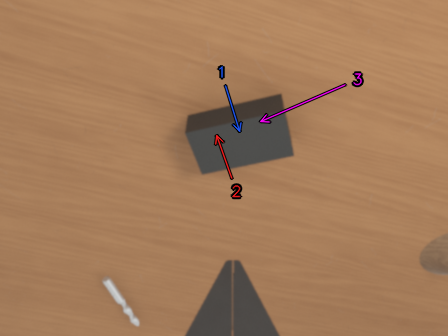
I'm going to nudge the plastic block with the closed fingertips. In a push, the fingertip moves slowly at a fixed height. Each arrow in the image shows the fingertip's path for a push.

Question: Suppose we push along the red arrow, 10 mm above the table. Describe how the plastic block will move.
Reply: It slides, and turns clockwise by about 35° (seen from above).
